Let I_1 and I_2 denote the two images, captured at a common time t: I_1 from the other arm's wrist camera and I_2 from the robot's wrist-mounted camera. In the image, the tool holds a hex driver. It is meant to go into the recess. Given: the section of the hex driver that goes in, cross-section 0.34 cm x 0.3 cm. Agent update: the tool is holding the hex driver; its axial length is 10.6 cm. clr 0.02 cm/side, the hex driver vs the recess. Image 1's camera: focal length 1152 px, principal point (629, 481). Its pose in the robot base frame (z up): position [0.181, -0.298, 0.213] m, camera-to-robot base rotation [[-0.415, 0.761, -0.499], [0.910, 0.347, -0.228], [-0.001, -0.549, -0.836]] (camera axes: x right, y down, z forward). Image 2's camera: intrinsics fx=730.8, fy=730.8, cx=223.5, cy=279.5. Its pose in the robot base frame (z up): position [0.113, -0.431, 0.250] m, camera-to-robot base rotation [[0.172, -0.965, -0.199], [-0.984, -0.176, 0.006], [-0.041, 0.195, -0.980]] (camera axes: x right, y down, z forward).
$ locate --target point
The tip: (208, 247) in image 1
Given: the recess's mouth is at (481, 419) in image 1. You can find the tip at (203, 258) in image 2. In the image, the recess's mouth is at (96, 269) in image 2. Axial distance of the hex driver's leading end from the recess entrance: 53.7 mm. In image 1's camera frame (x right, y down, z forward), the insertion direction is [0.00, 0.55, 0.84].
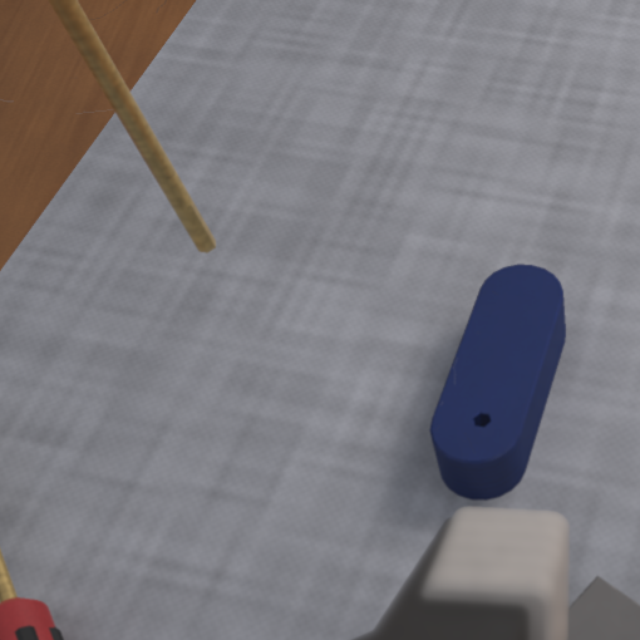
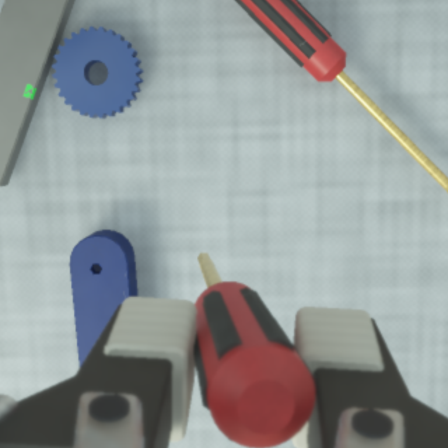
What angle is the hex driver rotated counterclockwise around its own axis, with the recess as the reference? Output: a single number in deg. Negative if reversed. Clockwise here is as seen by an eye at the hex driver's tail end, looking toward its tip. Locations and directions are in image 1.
-6
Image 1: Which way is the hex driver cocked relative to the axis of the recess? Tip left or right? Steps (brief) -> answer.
Tip at (208, 247)
30 mm back along its center line: (122, 102)
If it were straight, that would be at (147, 104)
The difference has a component of 23.7 px left
At about 6.9 px/mm, that's 23.7 / 6.9 = 3.4 mm
Its tail end leans asin(3.4 / 30) = 7° that way, so its tip points right
So: right
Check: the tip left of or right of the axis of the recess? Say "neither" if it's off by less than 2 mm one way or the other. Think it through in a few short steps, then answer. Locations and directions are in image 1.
Tip at (208, 247), recess at (481, 419)
Gap along the axis ≈ 53.7 mm
Pushed straight in, it lands at (285, 429)
Its miss has a component of 190.5 px left
Scale that way ≈ 4.79 px/mm
Offset = 190.5 / 4.79 = 39.8 mm
So: left
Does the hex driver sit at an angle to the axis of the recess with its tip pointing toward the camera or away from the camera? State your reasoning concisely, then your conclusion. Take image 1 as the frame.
If it were straight, the hex driver would be seen about 48° from end-on
It's seen about 53° from end-on
Its tail end leans 53 - 48 = 5° away from the camera, so its tip points toward the camera
So: toward
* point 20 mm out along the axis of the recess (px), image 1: (470, 359)
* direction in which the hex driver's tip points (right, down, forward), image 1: [0.13, 0.56, 0.81]
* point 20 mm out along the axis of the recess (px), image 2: (82, 280)
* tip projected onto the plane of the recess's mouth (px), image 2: (215, 230)
